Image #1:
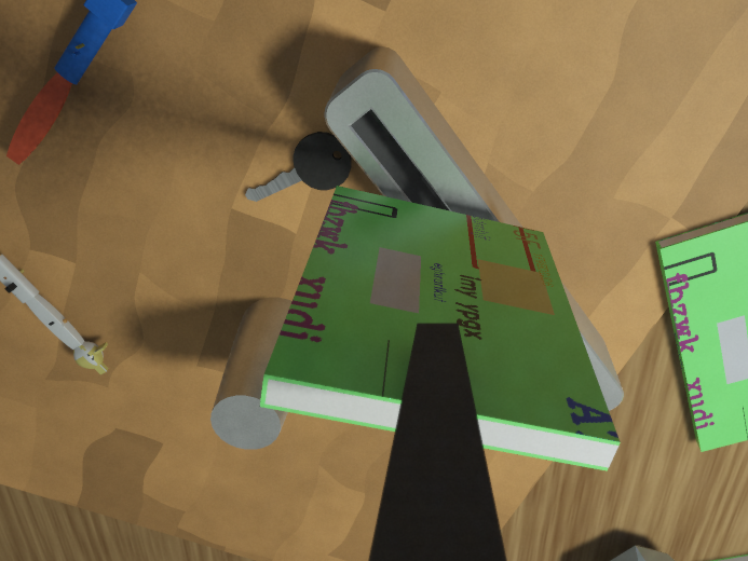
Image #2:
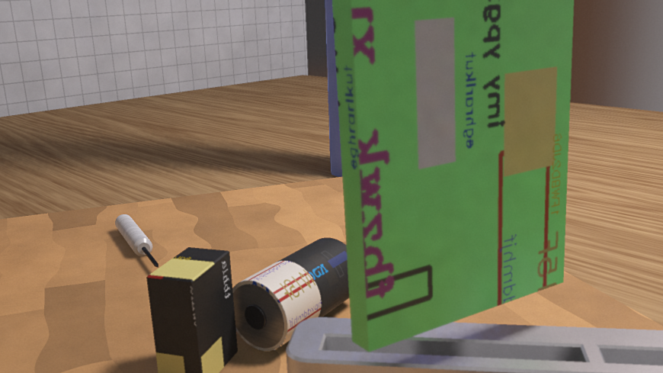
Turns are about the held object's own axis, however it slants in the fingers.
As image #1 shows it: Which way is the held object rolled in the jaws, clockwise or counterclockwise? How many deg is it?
Clockwise, 13°

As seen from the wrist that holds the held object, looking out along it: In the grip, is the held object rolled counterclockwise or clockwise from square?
Clockwise

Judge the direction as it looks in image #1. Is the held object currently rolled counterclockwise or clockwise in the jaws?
Clockwise

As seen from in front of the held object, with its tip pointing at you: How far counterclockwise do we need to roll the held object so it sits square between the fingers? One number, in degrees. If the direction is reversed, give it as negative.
-13
